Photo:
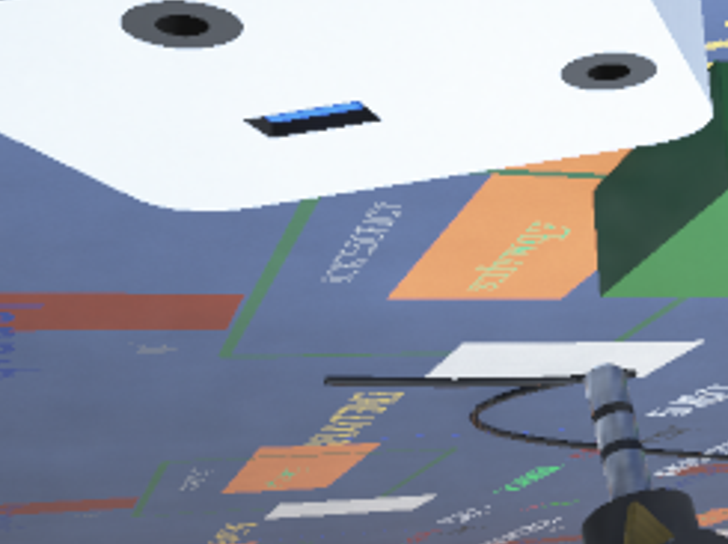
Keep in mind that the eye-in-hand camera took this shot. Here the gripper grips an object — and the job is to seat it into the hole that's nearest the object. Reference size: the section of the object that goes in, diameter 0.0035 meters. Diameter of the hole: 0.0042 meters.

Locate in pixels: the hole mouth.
(608, 71)
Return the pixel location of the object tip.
(602, 371)
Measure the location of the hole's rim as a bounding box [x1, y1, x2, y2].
[586, 63, 630, 80]
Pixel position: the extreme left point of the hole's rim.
(586, 73)
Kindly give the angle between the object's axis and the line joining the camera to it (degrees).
59°
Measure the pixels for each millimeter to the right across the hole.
10.6
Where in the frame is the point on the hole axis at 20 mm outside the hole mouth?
(624, 274)
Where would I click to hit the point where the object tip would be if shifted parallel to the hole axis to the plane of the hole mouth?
(580, 60)
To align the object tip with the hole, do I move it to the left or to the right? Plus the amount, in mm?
right, 2.5 mm
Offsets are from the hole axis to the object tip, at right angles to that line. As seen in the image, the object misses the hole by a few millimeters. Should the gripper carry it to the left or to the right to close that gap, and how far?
To the right, 2.5 mm
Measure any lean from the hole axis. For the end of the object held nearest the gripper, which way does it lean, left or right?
right
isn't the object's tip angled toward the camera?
no
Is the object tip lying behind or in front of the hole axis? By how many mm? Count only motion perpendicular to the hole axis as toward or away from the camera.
in front, 3.1 mm
